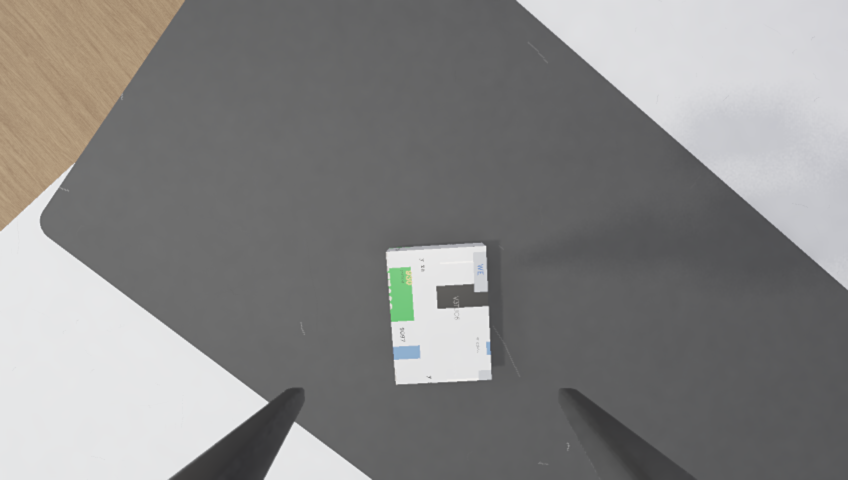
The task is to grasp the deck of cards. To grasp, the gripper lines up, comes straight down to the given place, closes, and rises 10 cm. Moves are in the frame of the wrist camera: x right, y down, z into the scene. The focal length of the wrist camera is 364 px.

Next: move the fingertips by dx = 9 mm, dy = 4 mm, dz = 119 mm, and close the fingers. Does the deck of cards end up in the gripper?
No.
